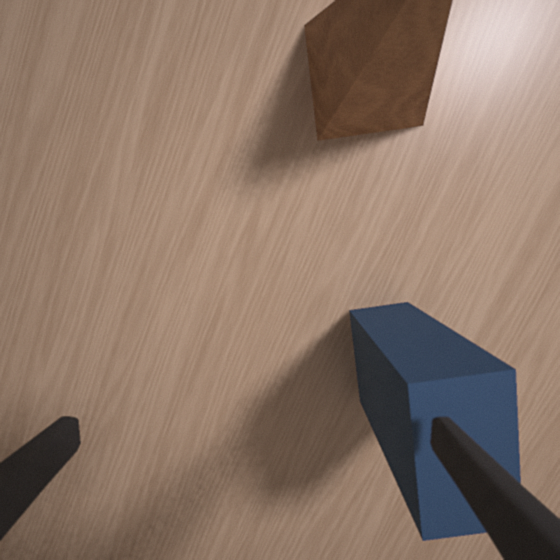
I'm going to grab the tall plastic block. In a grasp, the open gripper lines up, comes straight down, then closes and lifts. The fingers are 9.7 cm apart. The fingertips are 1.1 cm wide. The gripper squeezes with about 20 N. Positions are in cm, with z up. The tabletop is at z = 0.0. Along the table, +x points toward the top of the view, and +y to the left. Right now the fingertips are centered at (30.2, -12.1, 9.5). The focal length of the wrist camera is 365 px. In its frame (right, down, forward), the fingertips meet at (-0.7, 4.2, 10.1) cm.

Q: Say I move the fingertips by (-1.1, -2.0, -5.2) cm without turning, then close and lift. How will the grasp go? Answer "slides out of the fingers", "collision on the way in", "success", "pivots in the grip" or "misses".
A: collision on the way in
